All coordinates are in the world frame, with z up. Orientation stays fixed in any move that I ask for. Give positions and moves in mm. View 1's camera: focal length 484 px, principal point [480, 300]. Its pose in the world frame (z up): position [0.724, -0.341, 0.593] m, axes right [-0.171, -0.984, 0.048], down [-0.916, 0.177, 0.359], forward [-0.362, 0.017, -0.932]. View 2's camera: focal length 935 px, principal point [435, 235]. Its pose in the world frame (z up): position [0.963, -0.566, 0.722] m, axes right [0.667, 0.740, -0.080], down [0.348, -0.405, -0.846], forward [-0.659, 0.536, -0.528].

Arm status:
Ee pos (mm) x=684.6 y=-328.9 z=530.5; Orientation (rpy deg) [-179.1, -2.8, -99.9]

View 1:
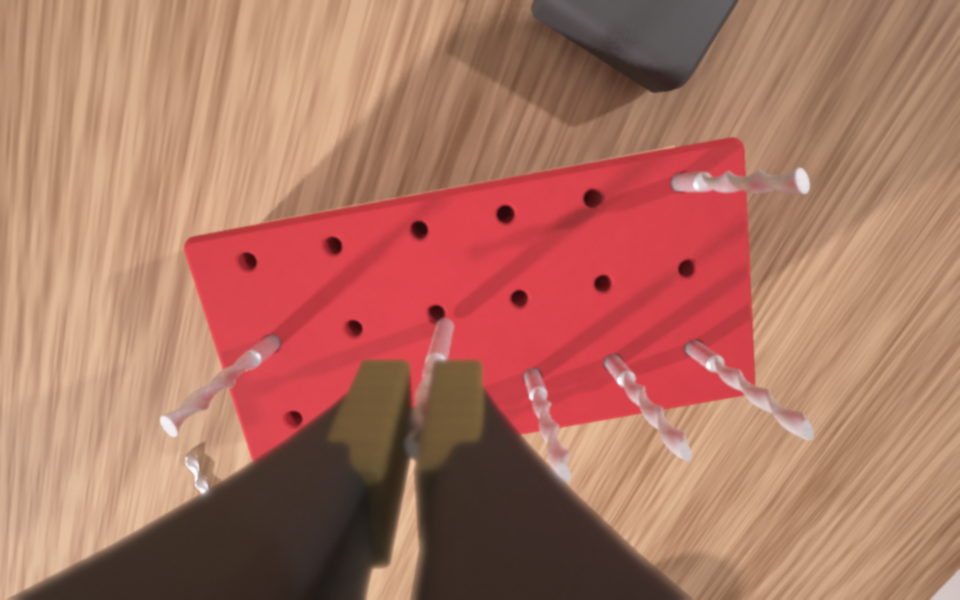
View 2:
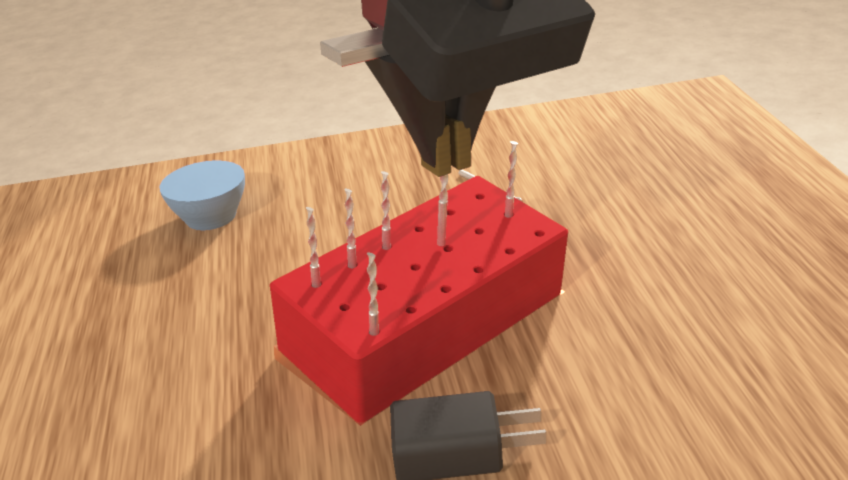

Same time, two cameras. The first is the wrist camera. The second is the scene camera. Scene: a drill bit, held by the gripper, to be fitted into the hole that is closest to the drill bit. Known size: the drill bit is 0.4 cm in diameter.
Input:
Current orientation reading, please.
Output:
[-179.1, -2.8, -99.9]
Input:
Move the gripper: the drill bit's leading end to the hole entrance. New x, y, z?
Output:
x=687.1 y=-327.1 z=528.3
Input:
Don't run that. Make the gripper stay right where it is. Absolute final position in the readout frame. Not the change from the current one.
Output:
x=684.6 y=-328.9 z=530.5
